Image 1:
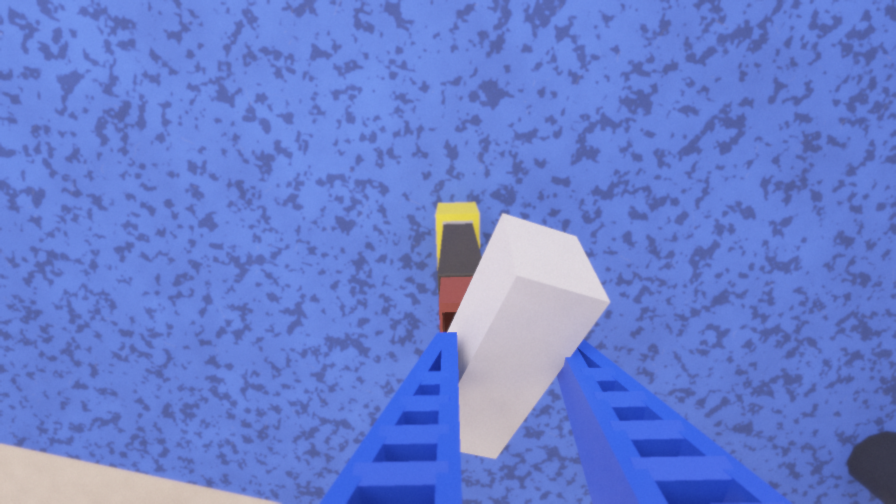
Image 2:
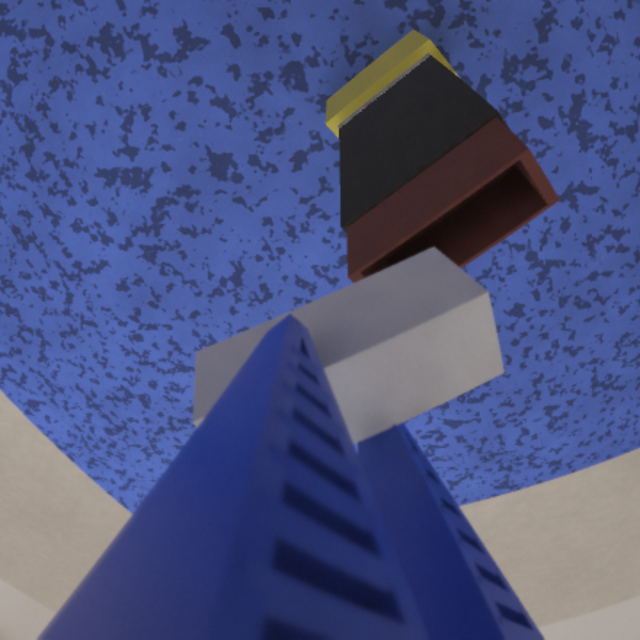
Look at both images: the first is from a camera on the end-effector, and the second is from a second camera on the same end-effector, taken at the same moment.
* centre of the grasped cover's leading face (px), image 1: [494, 310]
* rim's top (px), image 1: [465, 375]
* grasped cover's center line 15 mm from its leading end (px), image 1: [500, 352]
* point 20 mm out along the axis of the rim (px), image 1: [467, 415]
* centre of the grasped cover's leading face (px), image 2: [330, 334]
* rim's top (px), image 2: [454, 238]
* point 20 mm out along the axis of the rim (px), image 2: [473, 288]
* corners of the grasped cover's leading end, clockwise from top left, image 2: [196, 351], [433, 246], [453, 316], [233, 413]
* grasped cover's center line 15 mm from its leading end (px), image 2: [347, 372]
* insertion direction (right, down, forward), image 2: [0.13, -0.54, 0.83]
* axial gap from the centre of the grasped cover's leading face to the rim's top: 17.6 mm
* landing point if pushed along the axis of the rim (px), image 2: [332, 288]
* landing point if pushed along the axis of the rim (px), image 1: [488, 287]

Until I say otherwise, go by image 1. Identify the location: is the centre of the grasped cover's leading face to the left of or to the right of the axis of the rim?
right

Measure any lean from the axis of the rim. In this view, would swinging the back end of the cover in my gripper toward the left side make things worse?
Yes

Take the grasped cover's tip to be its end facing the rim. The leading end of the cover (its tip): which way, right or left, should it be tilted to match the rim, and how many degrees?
Left, 2°

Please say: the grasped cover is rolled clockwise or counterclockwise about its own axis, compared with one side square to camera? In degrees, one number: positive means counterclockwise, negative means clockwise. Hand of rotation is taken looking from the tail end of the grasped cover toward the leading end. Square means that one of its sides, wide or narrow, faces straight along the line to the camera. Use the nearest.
-28

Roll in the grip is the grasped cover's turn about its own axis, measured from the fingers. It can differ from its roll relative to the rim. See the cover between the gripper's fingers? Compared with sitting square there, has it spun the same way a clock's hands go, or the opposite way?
It has spun the same way as a clock's hands, by 20°.

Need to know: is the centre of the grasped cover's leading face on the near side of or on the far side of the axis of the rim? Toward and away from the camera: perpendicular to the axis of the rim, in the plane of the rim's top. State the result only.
near side

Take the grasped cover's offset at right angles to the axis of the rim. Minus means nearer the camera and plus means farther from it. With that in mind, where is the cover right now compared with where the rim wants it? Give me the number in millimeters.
-29.8 mm

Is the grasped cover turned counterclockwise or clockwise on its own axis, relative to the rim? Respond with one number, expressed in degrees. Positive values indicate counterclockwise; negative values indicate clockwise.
-21

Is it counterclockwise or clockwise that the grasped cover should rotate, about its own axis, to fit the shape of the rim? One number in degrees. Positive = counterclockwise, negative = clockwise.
21

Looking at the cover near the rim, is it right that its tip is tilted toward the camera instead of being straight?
Yes

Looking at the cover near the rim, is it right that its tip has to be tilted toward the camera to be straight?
No

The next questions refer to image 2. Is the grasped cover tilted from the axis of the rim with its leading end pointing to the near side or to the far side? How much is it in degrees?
8° to the far side
